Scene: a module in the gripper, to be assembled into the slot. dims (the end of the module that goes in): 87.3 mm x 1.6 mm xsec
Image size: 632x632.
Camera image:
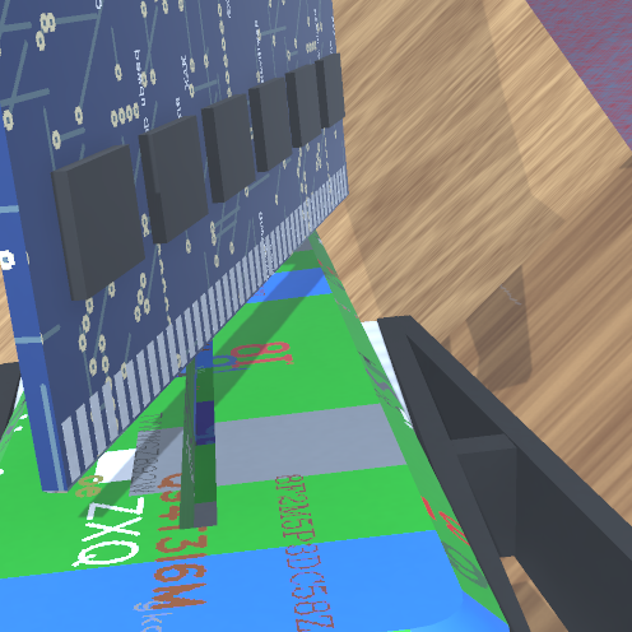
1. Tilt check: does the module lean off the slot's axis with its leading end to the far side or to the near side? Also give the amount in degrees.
0.0 deg
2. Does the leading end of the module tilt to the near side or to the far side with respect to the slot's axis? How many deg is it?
0.0 deg
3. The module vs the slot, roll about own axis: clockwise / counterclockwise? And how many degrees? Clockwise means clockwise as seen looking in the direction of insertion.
clockwise, 17.2 deg
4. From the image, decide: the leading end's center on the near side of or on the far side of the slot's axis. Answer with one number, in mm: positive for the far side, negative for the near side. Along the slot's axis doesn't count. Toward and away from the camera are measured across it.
-2.5
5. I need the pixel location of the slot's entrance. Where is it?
(200,322)
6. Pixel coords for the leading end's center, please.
(253,289)
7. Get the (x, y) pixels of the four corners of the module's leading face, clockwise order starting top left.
(333,199), (346,198), (83,479), (57,478)
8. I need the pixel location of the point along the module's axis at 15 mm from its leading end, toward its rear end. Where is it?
(233,120)
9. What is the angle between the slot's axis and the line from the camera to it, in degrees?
74.7 deg
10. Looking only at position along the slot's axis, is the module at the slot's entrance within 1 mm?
no
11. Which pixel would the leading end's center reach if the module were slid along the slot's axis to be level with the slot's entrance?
(257,322)
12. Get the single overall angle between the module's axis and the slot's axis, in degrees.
0.0 deg
